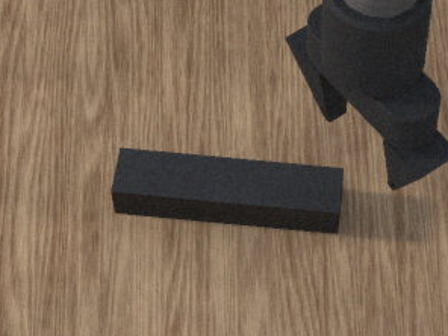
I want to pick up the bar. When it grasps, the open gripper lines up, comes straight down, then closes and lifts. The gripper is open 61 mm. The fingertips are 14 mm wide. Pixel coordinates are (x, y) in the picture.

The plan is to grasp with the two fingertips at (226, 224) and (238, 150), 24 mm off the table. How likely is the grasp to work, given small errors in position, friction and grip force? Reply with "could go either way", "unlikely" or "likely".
likely
